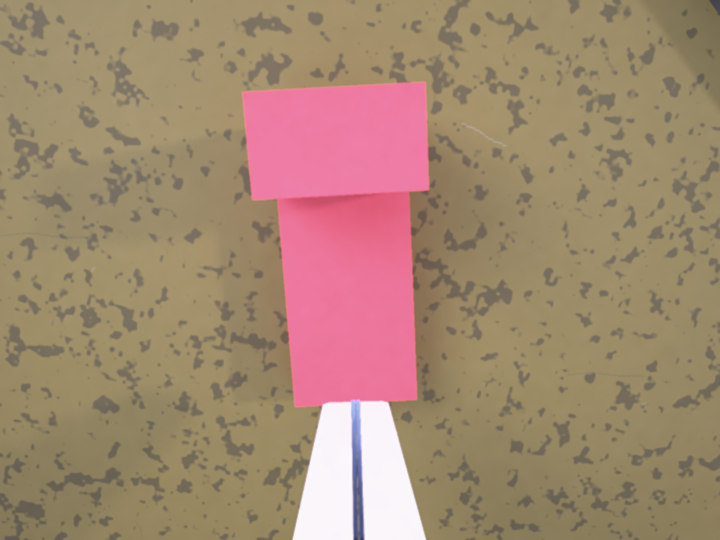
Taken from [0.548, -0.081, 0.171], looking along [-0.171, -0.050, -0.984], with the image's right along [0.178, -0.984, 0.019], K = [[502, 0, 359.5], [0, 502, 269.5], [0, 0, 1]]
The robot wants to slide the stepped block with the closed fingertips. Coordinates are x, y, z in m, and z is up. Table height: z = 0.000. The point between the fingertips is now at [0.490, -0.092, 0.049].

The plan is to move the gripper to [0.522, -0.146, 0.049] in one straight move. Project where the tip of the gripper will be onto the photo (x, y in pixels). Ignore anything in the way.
[586, 332]

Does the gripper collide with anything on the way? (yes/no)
no
